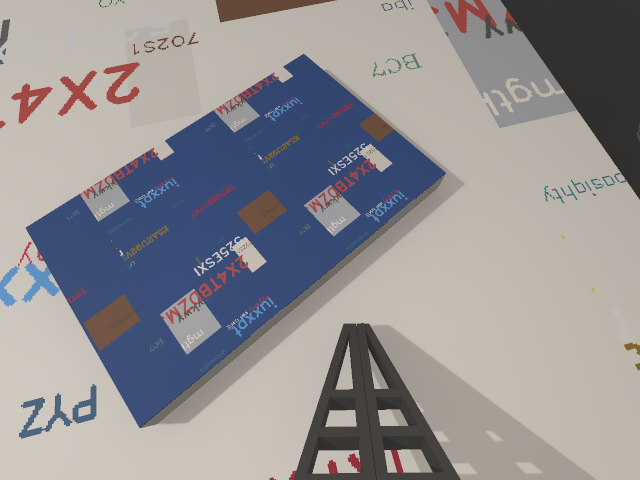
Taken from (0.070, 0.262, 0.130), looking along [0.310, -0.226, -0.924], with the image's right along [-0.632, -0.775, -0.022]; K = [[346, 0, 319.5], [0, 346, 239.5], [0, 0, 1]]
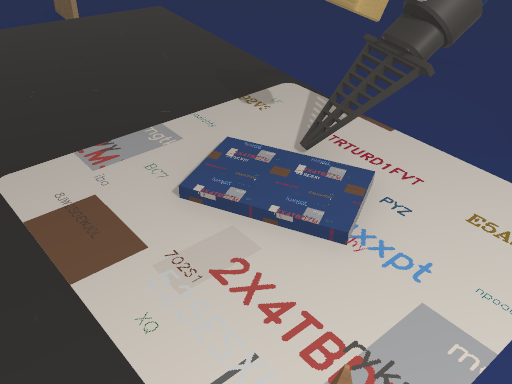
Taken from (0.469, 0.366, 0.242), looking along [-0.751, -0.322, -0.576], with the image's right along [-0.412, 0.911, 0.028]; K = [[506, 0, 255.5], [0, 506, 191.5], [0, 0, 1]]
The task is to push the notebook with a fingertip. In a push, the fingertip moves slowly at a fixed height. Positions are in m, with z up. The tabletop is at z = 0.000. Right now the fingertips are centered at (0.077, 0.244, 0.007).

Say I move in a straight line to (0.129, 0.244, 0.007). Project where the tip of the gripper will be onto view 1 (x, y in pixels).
(267, 225)

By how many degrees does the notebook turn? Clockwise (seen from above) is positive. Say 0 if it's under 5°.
0

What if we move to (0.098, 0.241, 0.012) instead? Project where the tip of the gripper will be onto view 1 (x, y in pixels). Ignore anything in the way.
(323, 274)
